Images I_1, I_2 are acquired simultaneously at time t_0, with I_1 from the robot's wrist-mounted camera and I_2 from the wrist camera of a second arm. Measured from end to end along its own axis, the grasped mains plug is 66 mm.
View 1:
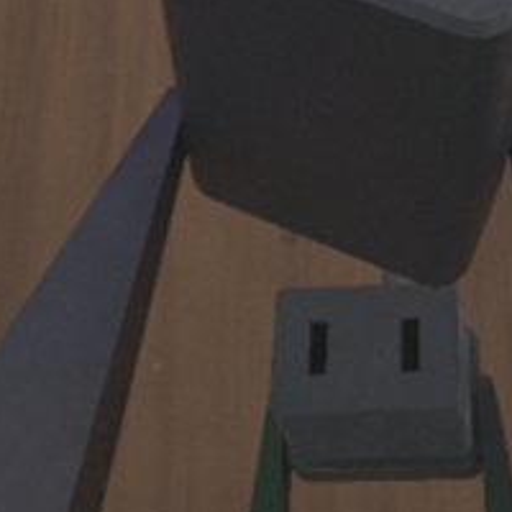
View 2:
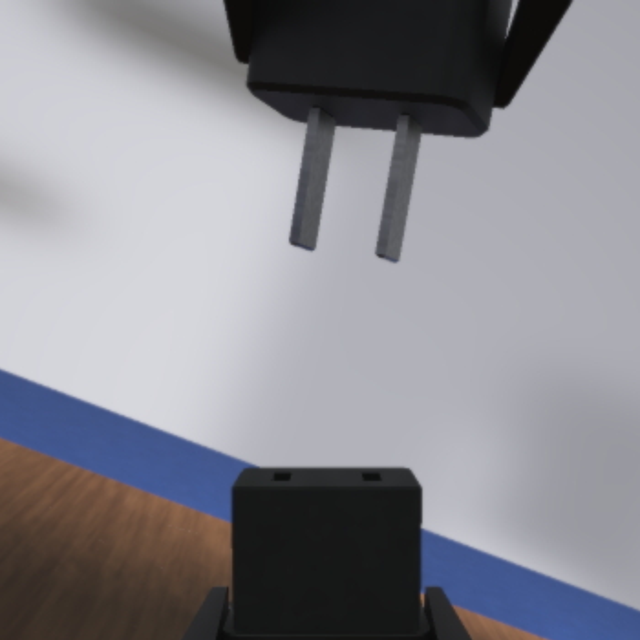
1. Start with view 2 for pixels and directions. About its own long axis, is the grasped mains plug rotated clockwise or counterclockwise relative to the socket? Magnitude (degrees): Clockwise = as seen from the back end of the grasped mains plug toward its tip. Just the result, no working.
Clockwise, 21.4°
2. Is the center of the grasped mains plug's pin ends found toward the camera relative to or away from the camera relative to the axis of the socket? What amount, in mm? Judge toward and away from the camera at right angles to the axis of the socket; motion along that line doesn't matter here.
Away, 1 mm
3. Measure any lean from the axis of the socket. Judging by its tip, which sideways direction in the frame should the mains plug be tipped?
Right
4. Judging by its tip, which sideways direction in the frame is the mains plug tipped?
Left
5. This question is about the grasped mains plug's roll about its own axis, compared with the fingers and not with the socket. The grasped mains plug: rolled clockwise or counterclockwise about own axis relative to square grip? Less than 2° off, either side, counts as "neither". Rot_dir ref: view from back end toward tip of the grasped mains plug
Clockwise
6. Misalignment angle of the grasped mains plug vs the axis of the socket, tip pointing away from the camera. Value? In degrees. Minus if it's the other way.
0.2
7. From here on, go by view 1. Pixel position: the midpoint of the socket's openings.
[364, 346]
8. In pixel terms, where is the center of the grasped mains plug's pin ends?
[346, 244]
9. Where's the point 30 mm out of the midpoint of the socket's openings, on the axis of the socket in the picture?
[328, 253]
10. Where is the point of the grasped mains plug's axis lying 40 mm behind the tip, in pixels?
[351, 64]
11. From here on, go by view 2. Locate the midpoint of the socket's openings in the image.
[326, 476]
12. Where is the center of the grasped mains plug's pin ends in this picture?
[343, 254]
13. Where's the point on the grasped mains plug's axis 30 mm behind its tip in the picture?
[381, 28]
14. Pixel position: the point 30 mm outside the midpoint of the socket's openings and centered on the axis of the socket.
[326, 261]
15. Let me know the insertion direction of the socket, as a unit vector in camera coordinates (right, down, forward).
[0.00, 0.99, 0.13]
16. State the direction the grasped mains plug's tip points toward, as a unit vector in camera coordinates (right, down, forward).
[-0.17, 0.98, 0.14]
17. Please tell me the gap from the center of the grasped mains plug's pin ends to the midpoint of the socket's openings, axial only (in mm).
31 mm
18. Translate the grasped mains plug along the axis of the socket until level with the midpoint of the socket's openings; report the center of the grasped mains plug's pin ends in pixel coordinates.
[343, 475]
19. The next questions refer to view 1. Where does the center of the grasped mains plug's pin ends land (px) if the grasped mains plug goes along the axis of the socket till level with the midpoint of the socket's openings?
[381, 341]
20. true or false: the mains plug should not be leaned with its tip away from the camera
true
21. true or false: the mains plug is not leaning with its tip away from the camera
false
